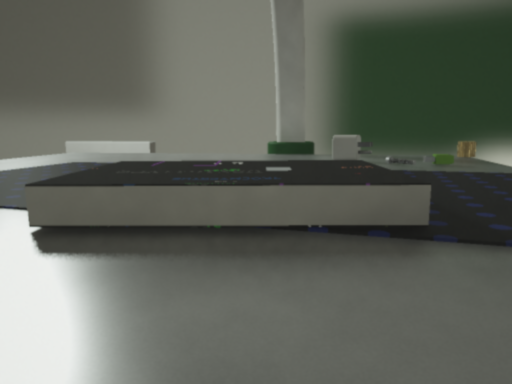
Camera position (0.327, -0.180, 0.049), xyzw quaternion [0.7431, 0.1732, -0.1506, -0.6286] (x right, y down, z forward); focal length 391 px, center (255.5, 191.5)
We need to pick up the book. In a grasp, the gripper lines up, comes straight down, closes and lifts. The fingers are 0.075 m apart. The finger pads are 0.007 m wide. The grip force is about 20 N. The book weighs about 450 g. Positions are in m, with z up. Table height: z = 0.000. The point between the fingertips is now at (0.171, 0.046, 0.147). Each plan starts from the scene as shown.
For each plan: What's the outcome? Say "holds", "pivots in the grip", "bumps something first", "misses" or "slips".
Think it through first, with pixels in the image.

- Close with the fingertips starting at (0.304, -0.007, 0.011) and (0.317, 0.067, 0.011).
Open fingertips: (386, 214) and (429, 191)
Their height above the table: 0.011 m
Way in: clear.
The fingers overlap it by 0.011 m from their tips.
They meet a corner or a slope.
That's too steep for friction to hold.
Answer: slips

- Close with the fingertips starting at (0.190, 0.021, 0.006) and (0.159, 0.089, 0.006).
Open fingertips: (204, 195) and (219, 179)
Their height above the table: 0.006 m
Way in: a finger hits the book at (215, 161).
Answer: bumps something first
